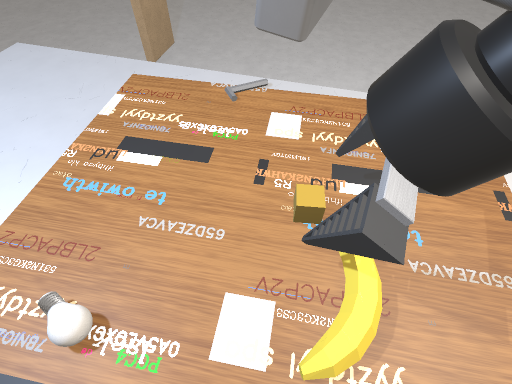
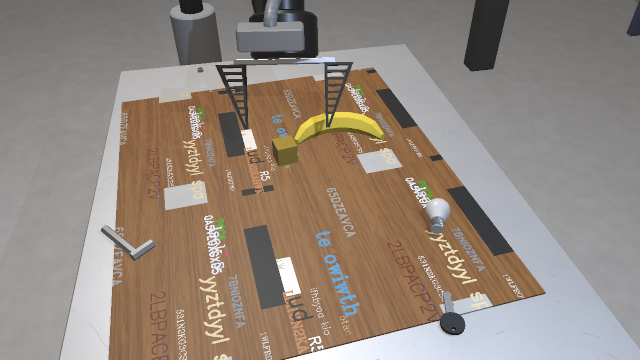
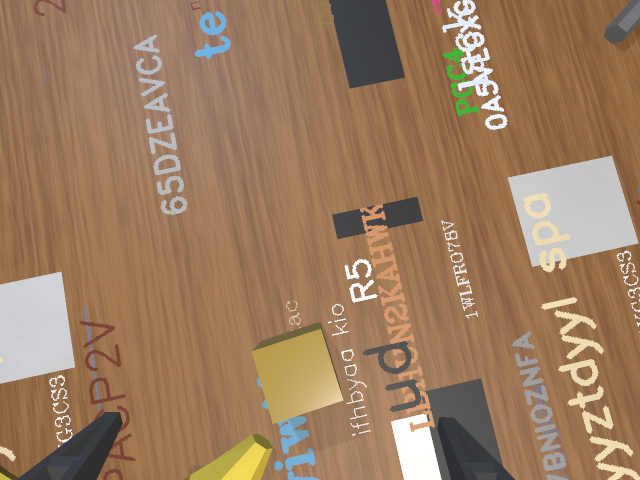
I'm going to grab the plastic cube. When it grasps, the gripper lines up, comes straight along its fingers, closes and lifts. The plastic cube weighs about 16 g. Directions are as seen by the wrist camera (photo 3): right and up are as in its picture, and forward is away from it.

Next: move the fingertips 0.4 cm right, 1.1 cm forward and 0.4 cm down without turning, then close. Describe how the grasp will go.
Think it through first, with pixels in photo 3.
Open fingertips: (149, 413) and (439, 418)
Their height above the table: 3.0 cm
Way in: clear.
Between the pads: nothing. They close 0.2 cm short of it.
Answer: The fingers miss it, and close on air.
